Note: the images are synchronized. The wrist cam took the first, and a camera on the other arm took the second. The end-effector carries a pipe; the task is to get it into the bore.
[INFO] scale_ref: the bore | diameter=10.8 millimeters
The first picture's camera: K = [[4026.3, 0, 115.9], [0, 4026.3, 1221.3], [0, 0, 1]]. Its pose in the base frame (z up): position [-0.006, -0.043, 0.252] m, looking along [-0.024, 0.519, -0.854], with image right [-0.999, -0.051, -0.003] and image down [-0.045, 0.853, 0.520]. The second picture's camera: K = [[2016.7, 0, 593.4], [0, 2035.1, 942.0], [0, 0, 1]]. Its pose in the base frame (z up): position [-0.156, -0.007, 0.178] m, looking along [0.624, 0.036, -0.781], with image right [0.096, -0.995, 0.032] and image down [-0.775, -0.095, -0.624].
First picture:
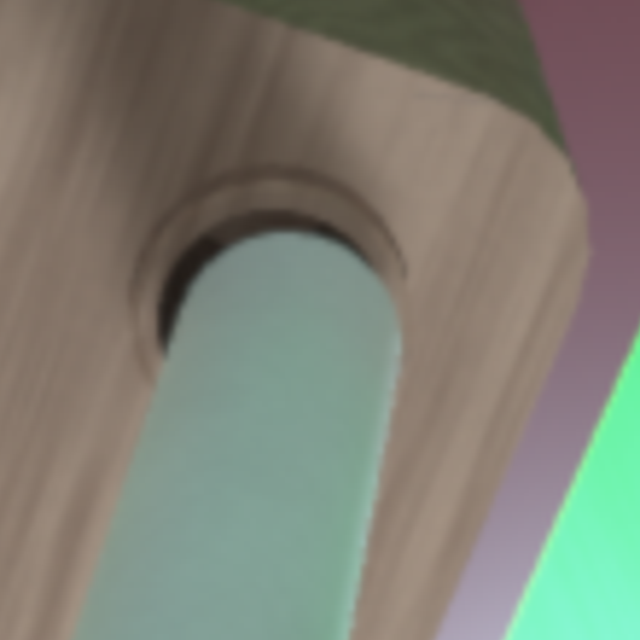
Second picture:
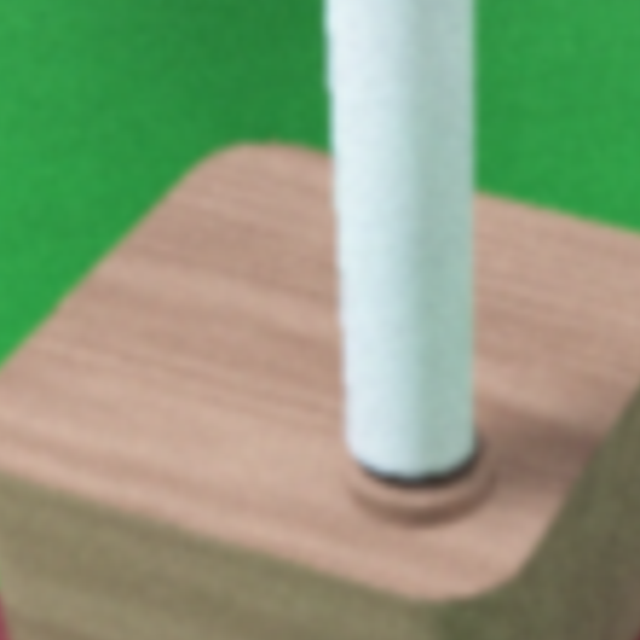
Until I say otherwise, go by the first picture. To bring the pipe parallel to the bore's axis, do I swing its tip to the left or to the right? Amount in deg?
7° left
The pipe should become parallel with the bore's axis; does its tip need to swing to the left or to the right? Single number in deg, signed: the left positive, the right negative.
+7
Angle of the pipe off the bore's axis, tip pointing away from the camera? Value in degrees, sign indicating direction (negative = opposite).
+1
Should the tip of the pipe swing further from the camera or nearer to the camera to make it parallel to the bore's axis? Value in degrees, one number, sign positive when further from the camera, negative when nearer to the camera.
-1
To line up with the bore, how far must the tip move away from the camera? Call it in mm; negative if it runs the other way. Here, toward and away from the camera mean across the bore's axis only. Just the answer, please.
-0.5
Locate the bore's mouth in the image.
(271, 321)
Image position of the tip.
(288, 343)
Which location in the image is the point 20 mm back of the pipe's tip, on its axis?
(249, 496)
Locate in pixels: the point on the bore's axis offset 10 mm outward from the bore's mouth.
(277, 394)
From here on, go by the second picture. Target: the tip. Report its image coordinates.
(412, 440)
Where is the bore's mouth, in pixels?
(418, 451)
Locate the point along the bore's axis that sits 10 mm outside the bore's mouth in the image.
(414, 352)
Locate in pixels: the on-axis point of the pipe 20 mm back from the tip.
(406, 212)
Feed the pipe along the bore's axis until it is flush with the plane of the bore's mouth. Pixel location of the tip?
(412, 457)
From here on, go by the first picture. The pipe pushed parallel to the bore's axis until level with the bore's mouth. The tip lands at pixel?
(287, 330)
